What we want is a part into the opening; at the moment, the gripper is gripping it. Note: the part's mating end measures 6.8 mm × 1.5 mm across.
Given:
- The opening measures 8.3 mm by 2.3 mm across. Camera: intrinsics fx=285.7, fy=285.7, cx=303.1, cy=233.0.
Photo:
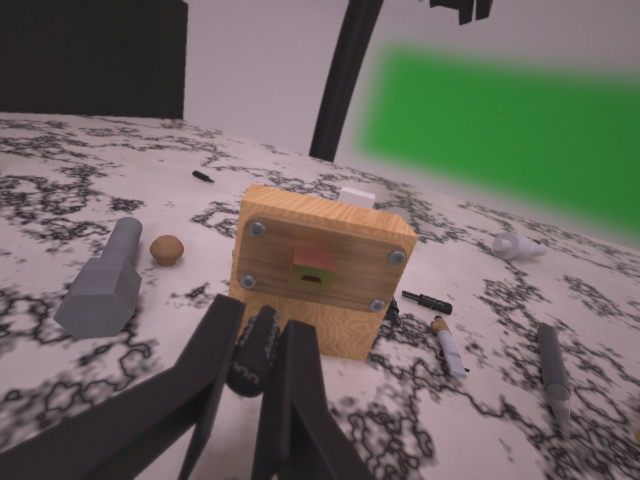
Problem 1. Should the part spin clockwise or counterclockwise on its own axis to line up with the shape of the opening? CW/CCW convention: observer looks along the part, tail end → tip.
Counterclockwise

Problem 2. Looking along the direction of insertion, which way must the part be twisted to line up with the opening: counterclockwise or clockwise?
counterclockwise

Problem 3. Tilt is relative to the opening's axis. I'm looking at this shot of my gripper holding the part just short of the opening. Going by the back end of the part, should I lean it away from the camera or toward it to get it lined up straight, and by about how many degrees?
Away from the camera, 15°

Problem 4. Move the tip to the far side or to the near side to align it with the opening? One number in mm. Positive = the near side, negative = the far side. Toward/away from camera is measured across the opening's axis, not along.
+4.1

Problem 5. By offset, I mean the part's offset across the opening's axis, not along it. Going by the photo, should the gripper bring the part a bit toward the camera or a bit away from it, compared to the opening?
A bit toward the camera, 4.1 mm.

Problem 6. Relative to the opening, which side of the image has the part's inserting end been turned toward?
Right

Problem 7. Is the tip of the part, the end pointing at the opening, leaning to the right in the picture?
Yes
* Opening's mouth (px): (311, 278)
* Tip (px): (272, 309)
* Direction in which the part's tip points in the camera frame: [0.06, -0.16, 0.98]
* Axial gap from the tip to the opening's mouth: 12.8 mm
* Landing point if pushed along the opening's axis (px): (275, 286)
